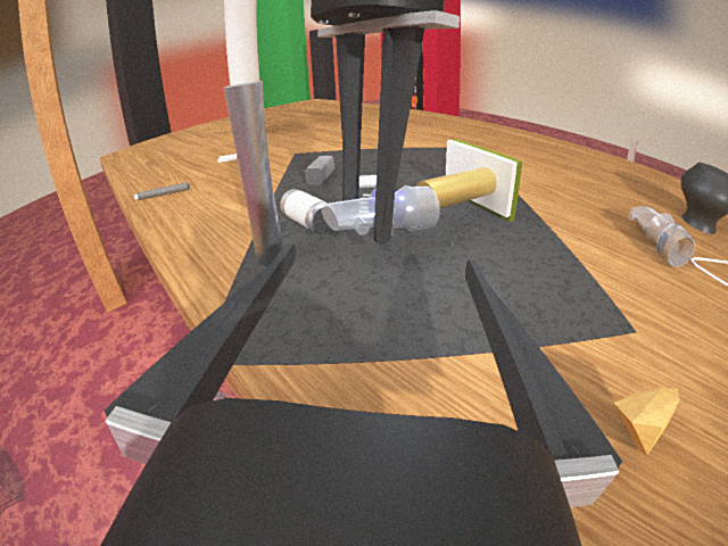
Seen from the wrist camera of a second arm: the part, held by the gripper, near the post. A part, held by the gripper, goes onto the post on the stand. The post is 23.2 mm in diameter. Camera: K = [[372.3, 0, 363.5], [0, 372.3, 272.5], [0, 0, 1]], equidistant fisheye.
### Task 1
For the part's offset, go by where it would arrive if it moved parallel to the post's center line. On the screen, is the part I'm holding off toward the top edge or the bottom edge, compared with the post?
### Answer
bottom
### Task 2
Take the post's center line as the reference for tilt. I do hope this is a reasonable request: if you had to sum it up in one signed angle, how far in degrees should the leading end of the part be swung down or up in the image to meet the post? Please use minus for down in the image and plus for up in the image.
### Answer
+9°
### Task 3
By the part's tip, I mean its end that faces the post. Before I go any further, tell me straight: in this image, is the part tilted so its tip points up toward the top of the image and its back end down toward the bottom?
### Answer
No
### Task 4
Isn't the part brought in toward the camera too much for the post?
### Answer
Yes
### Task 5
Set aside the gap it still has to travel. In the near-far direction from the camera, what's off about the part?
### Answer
It's too near the camera.
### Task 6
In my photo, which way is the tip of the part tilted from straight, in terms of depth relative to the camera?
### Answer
Toward the camera
